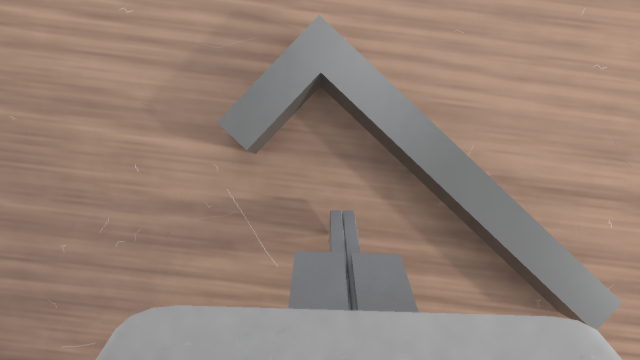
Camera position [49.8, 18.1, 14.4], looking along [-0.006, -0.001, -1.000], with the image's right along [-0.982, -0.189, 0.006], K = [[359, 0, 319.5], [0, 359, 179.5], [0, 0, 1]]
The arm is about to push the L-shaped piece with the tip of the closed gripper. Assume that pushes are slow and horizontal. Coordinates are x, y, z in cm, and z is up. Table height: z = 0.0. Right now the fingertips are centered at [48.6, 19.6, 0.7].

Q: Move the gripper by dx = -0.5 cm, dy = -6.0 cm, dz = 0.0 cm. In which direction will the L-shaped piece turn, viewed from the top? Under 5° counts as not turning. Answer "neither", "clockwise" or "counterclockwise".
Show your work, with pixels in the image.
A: The push goes from [341, 224] to [383, 72].
In the image, it goes mostly up.
The center of mass is at [412, 159].
The push's line passes left of the center of mass.
Pushing up, left of the center of mass, turns it clockwise.
Answer: clockwise
